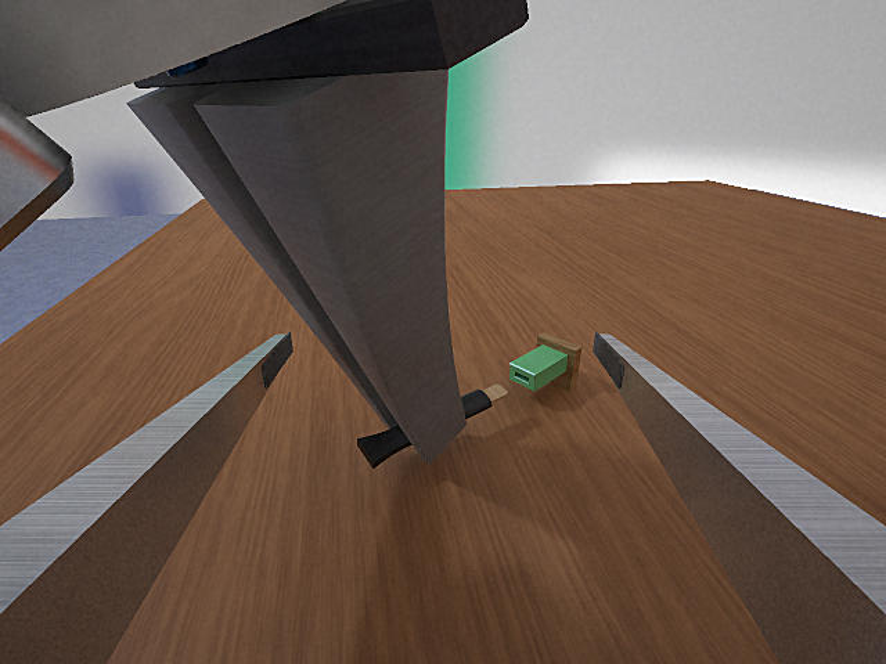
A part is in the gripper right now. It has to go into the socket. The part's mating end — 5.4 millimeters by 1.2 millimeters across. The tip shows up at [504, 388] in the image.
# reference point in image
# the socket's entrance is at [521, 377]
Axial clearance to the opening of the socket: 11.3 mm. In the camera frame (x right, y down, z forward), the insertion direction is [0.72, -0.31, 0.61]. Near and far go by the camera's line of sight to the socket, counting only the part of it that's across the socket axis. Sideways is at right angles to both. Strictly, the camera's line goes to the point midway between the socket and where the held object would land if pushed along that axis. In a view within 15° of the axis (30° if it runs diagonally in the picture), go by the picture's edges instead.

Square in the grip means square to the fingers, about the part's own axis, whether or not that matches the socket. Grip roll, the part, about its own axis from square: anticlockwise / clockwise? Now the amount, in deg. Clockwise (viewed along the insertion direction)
Hard to tell from this view: probably between 27° clockwise and 4° anticlockwise. A closer look or another angle would help.
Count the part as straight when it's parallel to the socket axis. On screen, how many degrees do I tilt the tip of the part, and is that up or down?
5°, up
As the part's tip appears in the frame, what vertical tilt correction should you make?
Tip tilted up
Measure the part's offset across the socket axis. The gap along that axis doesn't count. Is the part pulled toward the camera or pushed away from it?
pulled
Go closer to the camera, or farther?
Farther.
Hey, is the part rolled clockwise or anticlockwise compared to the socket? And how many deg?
Can't tell exactly from this view: probably between 31° clockwise and 0°. I'd look again from closer, or from another side.
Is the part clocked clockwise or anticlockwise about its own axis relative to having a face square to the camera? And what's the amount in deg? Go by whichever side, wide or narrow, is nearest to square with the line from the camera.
Unclear from this view: probably between 24° anticlockwise and 55° anticlockwise. I'd look again from closer, or from another side.
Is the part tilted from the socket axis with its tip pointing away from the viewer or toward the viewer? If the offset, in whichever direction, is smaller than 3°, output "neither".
toward
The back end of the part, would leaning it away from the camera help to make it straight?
No
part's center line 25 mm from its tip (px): [444, 416]
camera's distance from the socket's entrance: 16.7 cm
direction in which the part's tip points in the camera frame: [0.80, -0.27, 0.53]
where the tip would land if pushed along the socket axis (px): [524, 376]
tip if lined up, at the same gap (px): [500, 389]
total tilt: 7°
